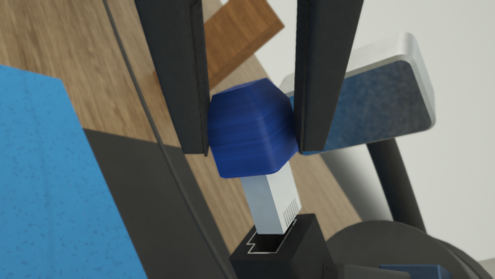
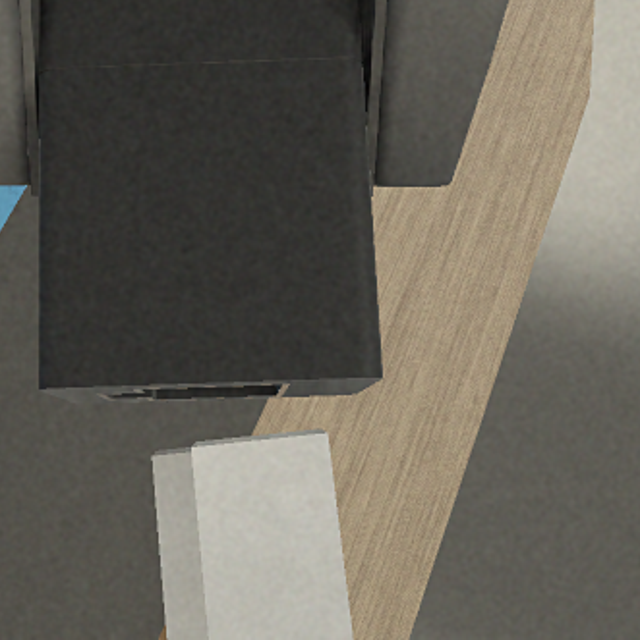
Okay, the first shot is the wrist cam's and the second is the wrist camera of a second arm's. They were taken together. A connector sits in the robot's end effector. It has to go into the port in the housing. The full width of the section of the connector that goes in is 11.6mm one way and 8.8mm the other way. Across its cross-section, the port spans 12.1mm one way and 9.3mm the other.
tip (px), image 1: (280, 220)
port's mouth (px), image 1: (273, 235)
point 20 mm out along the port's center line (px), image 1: (241, 160)
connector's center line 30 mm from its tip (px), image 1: (243, 98)
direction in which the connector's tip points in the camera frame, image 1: [0.29, 0.93, 0.21]
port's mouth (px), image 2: (213, 392)
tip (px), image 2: (260, 442)
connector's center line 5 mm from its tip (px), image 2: (270, 542)
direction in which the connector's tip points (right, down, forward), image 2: [-0.10, -0.95, 0.31]
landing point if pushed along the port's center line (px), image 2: (258, 389)
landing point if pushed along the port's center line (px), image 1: (284, 230)
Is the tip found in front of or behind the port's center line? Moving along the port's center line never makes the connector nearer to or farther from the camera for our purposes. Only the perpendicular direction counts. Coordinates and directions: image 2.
in front
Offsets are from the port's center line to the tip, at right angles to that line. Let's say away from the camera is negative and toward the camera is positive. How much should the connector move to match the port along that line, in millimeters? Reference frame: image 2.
-1.8 mm
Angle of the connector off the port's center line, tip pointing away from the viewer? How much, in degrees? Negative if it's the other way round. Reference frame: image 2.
3
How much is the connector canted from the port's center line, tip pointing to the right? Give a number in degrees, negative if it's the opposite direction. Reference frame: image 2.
-4
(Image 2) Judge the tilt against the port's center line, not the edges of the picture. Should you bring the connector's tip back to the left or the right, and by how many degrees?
The right, 4°
